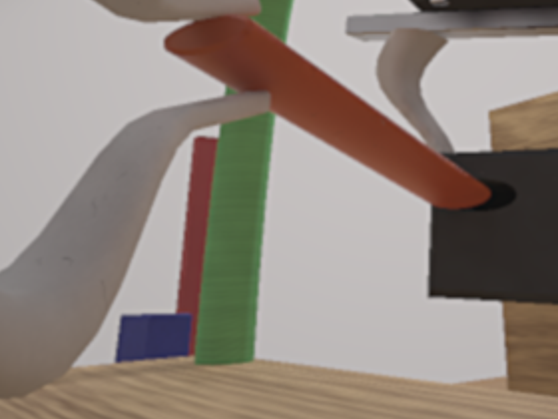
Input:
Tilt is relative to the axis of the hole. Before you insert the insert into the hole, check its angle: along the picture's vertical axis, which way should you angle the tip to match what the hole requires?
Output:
Up
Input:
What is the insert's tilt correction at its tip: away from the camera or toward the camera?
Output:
The tip needs 4° away from the camera.
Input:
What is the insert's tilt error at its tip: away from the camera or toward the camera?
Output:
The tip is off by 4° toward the camera.
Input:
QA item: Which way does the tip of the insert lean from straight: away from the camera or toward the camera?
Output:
The tip leans 4° toward the camera.
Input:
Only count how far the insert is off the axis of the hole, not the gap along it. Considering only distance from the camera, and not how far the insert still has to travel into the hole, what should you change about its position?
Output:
Move it closer to the camera
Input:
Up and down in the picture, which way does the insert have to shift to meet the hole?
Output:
Up
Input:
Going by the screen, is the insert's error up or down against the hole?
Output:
The error is down on the screen.
